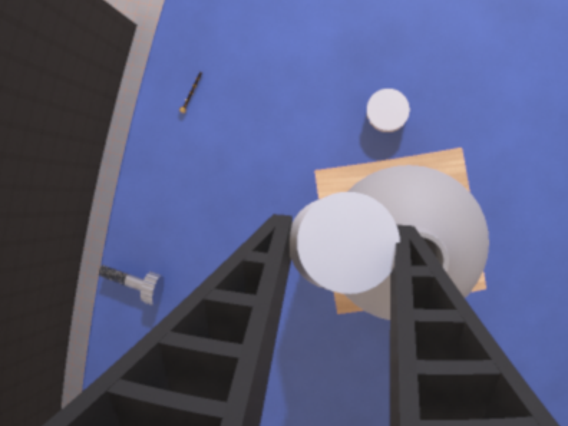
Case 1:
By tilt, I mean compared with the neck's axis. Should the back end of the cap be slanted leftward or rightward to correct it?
It should be slanted leftward.

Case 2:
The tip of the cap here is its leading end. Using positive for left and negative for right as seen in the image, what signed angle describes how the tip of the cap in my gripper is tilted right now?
16°

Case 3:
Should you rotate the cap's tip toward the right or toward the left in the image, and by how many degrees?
Toward the right, 16°

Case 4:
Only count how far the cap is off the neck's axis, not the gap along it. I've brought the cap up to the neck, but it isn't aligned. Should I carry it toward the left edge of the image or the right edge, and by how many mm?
The right edge, 21.0 mm

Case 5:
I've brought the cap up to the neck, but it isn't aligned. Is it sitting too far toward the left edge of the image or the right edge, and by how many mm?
The left edge, 21.0 mm

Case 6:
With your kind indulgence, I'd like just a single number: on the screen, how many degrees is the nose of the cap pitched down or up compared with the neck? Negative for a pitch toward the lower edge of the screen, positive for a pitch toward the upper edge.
-7°

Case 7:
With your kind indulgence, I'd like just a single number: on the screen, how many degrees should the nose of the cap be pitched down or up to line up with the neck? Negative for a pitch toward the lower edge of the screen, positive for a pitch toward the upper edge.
+7°

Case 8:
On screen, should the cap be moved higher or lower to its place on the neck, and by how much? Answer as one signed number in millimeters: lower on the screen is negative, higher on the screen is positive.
-6.2 mm

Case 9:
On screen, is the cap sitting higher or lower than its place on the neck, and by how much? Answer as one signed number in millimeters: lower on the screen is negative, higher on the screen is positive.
+6.2 mm

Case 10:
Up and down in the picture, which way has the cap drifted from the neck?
Up
